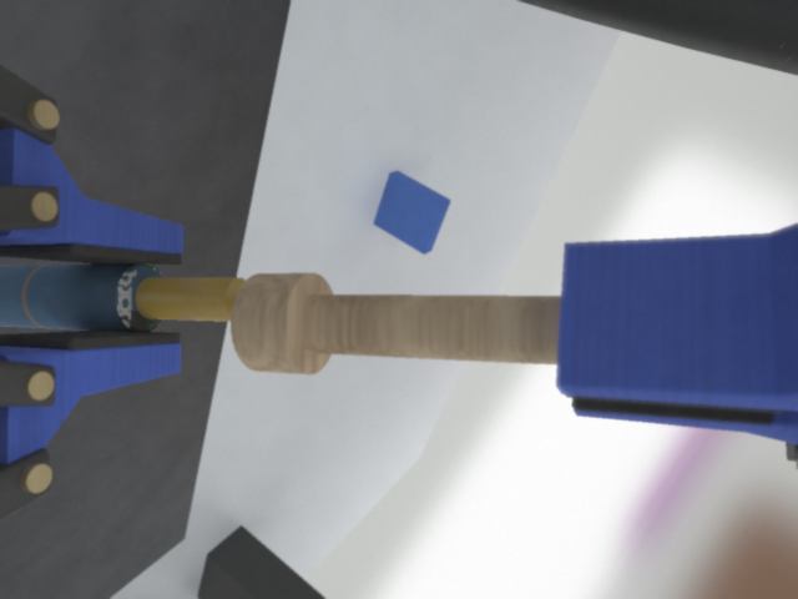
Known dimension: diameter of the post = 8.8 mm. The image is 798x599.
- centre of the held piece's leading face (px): (260, 322)
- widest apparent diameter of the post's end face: 29 px
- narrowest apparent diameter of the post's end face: 17 px
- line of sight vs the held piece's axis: 54.7°
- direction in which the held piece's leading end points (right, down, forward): [-0.92, -0.01, 0.39]
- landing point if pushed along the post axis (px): (240, 321)

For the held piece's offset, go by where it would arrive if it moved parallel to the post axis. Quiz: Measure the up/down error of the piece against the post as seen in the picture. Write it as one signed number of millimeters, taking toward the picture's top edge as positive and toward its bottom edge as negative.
-4.3 mm

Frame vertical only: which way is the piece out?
Toward the bottom

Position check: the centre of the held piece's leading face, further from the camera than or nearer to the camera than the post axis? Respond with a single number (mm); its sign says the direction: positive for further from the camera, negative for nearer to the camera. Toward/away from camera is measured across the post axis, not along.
-1.6

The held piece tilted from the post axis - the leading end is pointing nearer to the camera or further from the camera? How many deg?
further, 0.2°

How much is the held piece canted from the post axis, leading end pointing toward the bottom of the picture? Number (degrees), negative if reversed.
+0.3
